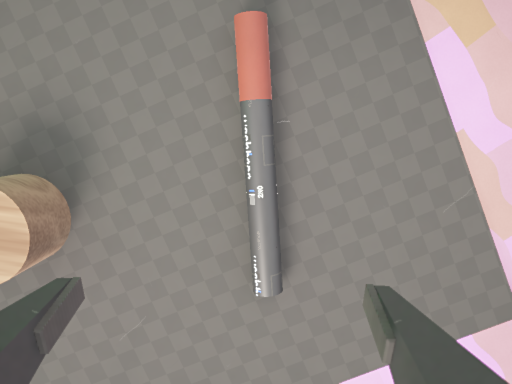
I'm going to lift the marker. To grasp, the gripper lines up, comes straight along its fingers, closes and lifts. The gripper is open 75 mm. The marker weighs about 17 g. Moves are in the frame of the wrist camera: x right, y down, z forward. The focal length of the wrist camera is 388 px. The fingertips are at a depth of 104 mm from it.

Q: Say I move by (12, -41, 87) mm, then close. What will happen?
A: It slips out as the fingers close.

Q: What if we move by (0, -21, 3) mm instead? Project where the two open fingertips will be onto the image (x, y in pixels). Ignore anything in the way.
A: (89, 208) and (360, 214)

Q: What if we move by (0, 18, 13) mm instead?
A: (103, 336) and (351, 342)
